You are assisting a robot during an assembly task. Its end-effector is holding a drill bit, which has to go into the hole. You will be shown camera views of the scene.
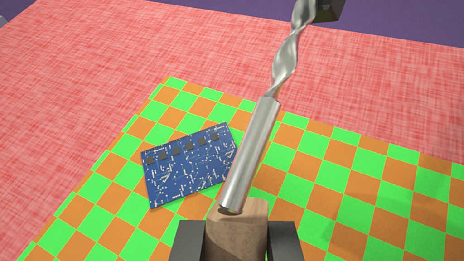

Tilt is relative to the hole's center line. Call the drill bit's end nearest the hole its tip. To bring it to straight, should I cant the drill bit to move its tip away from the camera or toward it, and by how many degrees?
Tip away from the camera, 13°
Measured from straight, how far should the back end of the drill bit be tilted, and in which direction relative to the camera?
13°, toward the camera
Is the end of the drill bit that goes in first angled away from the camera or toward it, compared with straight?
toward
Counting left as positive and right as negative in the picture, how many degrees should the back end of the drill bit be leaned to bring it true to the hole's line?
19°
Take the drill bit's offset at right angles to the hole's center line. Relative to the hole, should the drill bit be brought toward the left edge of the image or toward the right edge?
It should be brought toward the right edge.
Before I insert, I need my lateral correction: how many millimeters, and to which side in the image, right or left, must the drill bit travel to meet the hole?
1.0 mm, right
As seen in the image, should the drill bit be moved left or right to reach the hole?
Right
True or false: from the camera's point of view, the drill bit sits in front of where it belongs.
True
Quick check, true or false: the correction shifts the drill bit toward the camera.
False
